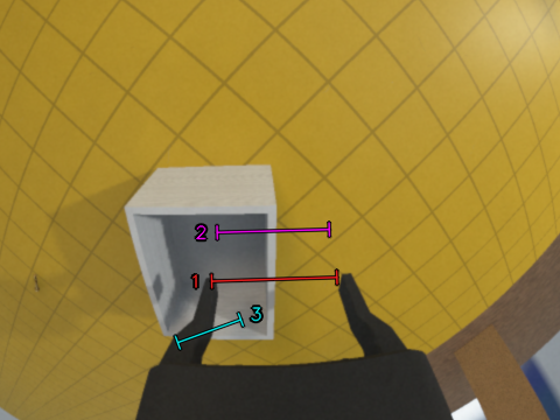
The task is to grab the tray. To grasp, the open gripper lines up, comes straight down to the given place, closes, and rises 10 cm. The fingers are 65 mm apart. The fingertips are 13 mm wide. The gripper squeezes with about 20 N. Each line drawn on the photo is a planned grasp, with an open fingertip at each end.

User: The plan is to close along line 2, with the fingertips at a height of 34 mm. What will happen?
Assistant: It's held firmly, and lifts cleanly.
